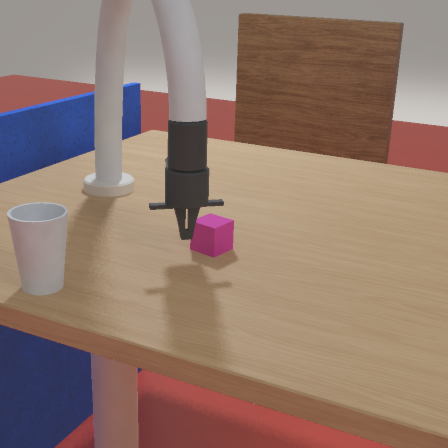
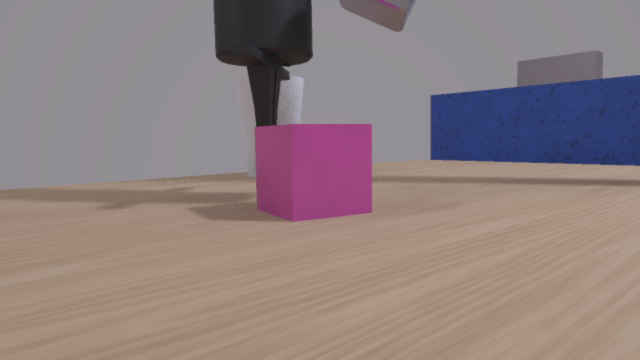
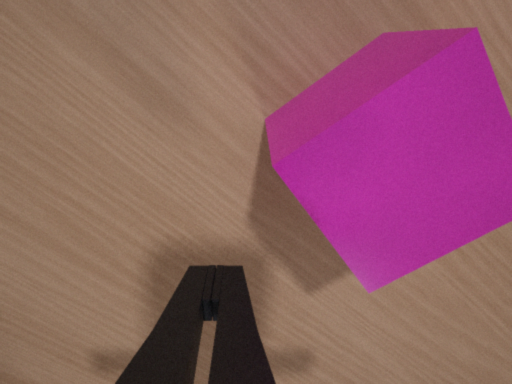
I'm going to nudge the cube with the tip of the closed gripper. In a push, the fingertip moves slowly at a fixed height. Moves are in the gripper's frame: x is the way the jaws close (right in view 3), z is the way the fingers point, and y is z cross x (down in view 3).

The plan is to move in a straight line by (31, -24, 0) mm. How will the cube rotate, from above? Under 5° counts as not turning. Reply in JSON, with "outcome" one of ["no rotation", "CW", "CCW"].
{"outcome": "no rotation"}
